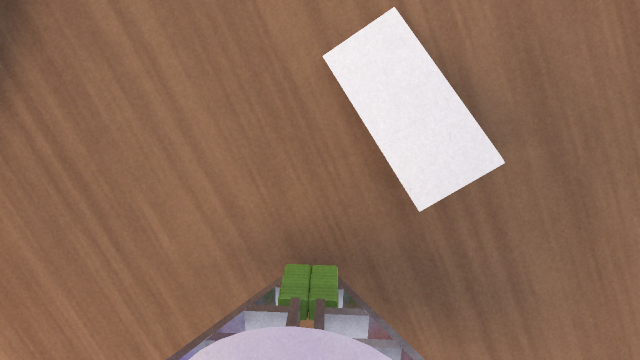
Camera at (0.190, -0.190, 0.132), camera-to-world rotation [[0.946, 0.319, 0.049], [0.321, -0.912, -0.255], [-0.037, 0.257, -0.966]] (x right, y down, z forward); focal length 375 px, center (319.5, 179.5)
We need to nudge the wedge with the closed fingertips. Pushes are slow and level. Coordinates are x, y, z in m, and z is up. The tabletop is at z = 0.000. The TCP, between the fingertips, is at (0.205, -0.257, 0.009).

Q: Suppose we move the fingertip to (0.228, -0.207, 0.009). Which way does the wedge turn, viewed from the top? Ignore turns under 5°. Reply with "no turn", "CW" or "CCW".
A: CCW

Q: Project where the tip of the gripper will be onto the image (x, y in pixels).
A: (425, 168)
